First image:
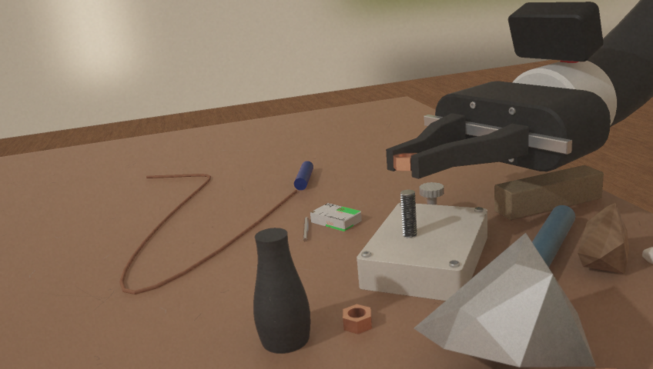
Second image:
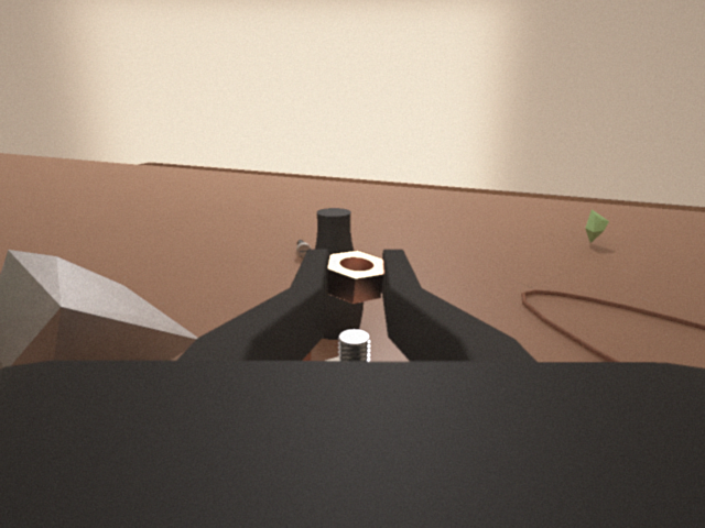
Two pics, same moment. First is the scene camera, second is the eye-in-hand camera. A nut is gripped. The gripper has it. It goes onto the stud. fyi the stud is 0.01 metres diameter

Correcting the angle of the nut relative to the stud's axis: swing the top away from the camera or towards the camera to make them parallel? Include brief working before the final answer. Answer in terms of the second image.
If it were straight, the nut would be seen about 67° from end-on
It's seen about 62° from end-on
Its top leans 67 - 62 = 5° towards the camera, so its bottom points away from the camera
Answer: Away
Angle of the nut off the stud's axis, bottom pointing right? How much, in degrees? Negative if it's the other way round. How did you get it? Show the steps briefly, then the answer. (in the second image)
Bottom at (354, 289)
10 mm back along its center line: (357, 259)
If it were straight, that would be at (354, 258)
The difference has a component of 2.8 px right
At about 3.38 px/mm, that's 2.8 / 3.38 = 0.8 mm
Its top leans asin(0.8 / 10) = 5° that way, so its bottom points left
Answer: -5
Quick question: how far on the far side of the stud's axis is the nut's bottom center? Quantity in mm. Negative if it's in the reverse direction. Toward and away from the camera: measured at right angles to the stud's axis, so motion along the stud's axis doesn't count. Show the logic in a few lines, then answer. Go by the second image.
The second image: bottom at (354, 289), stud at (354, 336)
The first image: bottom at (407, 168), stud at (407, 192)
Let g be the gap along the axis, d the offset away from the second image's camera, and s the offset to the right in the second image
s ≈ 0.0 mm
In the second image it looks 14.2 mm out along the axis: 0.88 g + 0.47 d = 14.2
In the first image it looks 15.4 mm out along the axis: 0.93 g - 0.25 d + 0.27 s = 15.4
Solving: g = 16.4 mm, d = -0.5 mm
Answer: -0.5
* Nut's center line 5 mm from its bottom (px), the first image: (407, 160)
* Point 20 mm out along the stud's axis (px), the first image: (406, 163)
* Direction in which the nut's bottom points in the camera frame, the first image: [0.07, 0.97, 0.23]
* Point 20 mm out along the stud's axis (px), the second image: (354, 277)
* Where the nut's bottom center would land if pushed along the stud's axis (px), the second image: (354, 337)
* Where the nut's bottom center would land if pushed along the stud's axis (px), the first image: (408, 191)
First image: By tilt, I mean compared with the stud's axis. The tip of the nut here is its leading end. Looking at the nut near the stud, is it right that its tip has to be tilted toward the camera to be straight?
No
